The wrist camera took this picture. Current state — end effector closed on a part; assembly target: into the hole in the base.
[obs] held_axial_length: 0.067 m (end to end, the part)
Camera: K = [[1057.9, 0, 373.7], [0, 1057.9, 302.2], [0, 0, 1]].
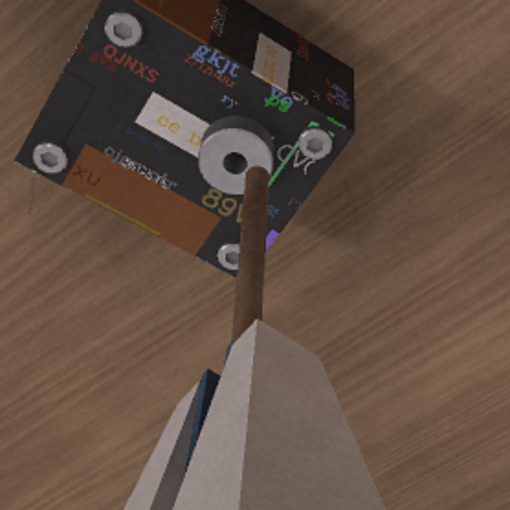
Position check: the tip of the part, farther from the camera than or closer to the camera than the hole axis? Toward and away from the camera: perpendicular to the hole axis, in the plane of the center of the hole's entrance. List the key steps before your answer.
Leading end at (257, 176), hole at (235, 163)
Gap along the axis ≈ 19.2 mm
Pushed straight in, it lands at (264, 125)
Its miss has a component of 42.4 px closer to the camera
Scale that way ≈ 4.76 px/mm
Offset = 42.4 / 4.76 = 8.9 mm
Answer: closer
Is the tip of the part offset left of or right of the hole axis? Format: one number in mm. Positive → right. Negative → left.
+4.3
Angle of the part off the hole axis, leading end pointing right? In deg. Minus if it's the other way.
-2
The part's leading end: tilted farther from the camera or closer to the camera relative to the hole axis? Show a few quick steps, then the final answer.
If it were straight, the part would be seen about 29° from end-on
It's seen about 33° from end-on
Its back end leans 33 - 29 = 4° farther from the camera, so its leading end points closer to the camera
Answer: closer
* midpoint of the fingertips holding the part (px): (247, 375)
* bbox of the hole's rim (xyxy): [222, 152, 247, 174]
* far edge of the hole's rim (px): (233, 174)
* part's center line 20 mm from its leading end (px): (252, 245)
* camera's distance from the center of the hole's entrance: 20.4 cm
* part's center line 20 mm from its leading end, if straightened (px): (248, 239)
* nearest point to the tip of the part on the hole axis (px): (225, 215)
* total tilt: 4°
